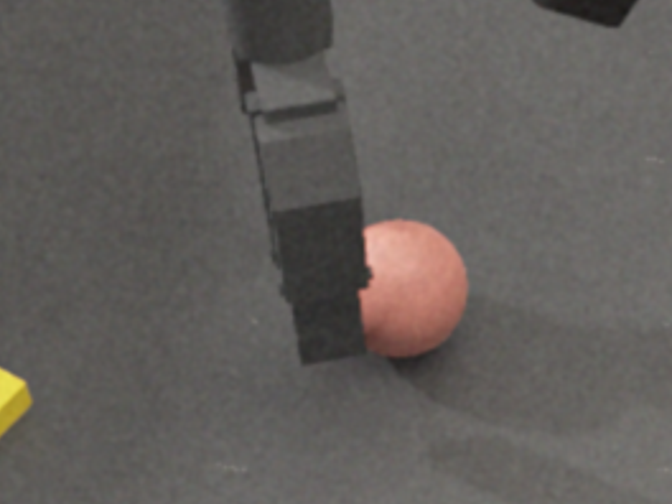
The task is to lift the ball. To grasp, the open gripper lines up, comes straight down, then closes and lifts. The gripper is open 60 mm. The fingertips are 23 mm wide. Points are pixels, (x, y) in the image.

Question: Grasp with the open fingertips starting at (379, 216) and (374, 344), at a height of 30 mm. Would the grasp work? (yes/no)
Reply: yes
